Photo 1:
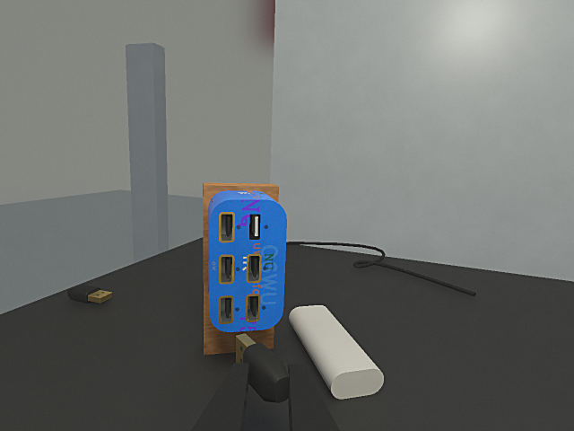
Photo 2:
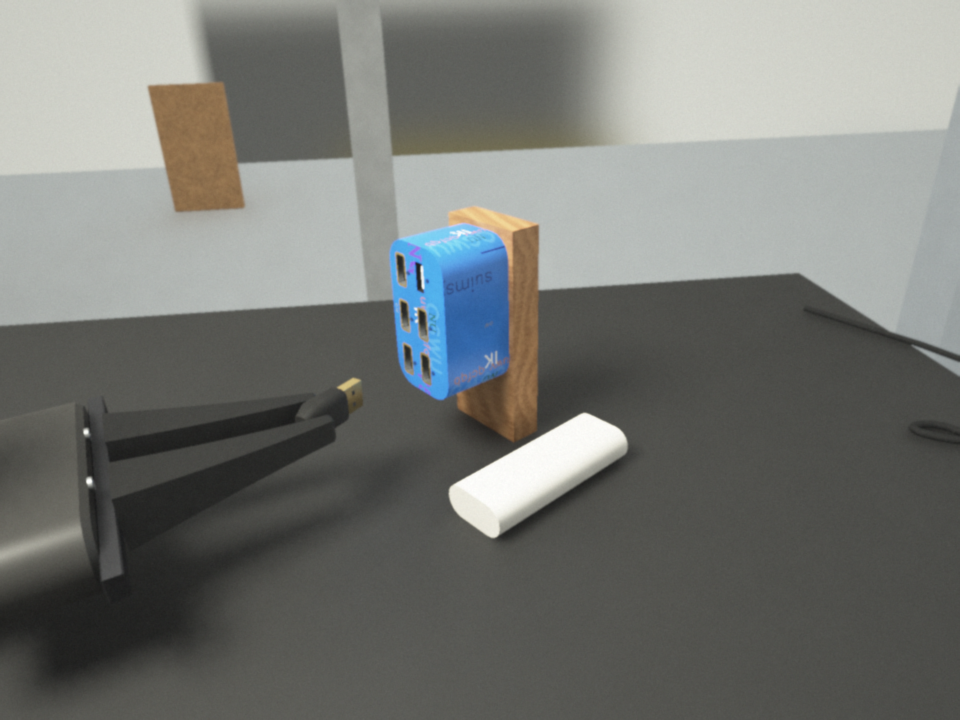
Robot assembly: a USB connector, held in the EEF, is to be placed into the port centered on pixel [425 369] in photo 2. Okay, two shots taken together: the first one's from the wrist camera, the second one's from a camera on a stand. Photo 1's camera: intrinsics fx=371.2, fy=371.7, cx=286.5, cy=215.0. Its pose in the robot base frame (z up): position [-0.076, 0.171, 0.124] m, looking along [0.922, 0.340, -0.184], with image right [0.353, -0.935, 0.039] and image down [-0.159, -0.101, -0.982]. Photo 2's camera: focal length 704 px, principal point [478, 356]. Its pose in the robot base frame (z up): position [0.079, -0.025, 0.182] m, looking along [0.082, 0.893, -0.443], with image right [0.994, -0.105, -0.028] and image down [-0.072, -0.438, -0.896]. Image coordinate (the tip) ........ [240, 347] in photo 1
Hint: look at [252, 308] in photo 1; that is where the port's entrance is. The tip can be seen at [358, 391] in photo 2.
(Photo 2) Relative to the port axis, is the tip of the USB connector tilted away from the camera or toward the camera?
away
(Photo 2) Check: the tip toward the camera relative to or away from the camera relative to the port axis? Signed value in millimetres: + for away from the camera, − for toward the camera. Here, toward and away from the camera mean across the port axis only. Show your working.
Photo 2: tip at [358, 391], port at [425, 369]
Photo 1: tip at [240, 347], port at [252, 308]
Let g be the gap along the axis, d the offset away from photo 2's camera, and s the offset downward in photo 2
s ≈ -1.3 mm
In photo 2 it looks 29.7 mm out along the axis: 0.87 g + 0.5 d = 29.7
In photo 1 it looks -10.0 mm across the axis (right is positive): -0.97 d + 0.24 s = -10.0
Solving: g = 28.4 mm, d = 10.0 mm
Answer: 10.0
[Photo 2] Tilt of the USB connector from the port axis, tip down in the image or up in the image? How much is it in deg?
8 degrees up
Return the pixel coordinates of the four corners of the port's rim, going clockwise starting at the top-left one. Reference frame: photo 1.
[247, 296], [258, 295], [257, 319], [247, 320]
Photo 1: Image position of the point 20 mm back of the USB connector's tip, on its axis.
[263, 370]
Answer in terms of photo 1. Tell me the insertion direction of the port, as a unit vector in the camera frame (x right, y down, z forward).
[-0.23, -0.19, 0.96]
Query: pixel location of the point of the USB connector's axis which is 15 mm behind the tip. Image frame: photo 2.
[334, 406]
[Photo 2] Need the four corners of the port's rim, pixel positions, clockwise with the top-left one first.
[421, 353], [428, 357], [430, 384], [423, 379]
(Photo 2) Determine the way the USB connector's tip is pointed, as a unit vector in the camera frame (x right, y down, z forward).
[0.51, -0.36, 0.78]
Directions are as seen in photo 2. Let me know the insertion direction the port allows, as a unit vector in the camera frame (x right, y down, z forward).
[0.77, -0.30, 0.56]
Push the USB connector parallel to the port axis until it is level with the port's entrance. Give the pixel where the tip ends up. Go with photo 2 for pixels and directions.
[414, 370]
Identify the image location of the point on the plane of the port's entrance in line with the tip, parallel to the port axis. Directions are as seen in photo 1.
[234, 317]
